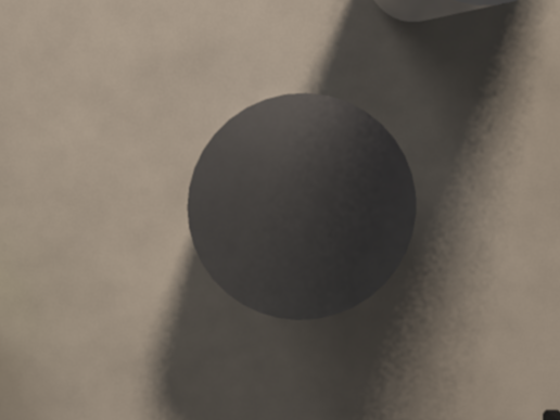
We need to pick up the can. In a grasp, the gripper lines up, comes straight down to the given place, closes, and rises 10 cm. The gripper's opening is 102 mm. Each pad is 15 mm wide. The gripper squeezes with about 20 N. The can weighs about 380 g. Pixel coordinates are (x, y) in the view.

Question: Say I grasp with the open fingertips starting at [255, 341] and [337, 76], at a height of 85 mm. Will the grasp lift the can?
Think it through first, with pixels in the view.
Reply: Way in: clear.
The fingers overlap it by 25 mm from their tips.
Width at the pads: 73 mm
Once gripped, the pads press on it head-on.
Weight: about 380 g
Center of mass: [293, 191], 1 mm horizontally from the middle of where it's gripped
The pads can hold that.
Answer: Yes
